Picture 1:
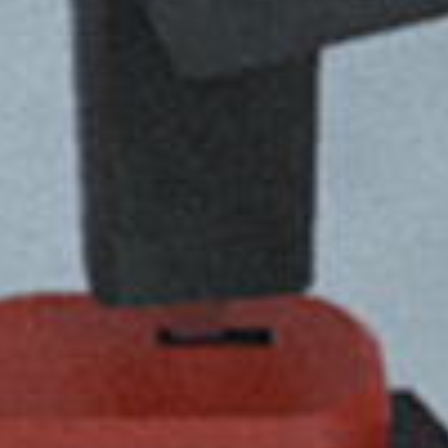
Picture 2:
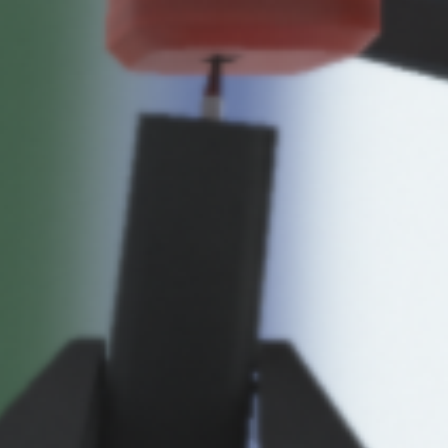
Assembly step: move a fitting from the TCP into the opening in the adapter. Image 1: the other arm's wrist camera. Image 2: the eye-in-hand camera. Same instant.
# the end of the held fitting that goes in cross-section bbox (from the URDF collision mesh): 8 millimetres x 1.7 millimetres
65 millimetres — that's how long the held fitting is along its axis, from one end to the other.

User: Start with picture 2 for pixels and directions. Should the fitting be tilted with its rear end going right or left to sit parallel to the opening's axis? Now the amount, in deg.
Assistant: right, 5.8°

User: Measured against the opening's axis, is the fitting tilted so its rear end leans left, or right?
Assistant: left

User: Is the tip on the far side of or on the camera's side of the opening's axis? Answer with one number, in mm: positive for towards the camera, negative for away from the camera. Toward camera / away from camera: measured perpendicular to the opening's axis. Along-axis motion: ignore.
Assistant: -1.5

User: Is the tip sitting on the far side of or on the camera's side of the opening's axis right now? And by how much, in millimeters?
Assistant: far side, 1.5 mm

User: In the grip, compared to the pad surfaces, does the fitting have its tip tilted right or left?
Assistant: right

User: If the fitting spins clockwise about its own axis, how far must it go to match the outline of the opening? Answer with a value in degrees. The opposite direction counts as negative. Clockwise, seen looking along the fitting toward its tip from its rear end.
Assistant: 10.4

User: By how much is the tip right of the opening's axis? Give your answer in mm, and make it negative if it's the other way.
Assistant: -0.4
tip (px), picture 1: x=196, y=334
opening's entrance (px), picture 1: x=216, y=337
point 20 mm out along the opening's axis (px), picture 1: x=214, y=103
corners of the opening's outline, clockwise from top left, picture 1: x=158, y=327, x=274, y=327, x=275, y=346, x=156, y=347
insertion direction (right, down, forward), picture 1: [0.00, 0.93, 0.36]
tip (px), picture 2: x=216, y=63
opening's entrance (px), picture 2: x=220, y=59
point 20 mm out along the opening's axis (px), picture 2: x=219, y=285
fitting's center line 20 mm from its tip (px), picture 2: x=192, y=286
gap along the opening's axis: 0.2 mm
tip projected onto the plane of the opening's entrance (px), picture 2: x=217, y=60
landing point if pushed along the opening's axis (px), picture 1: x=196, y=336
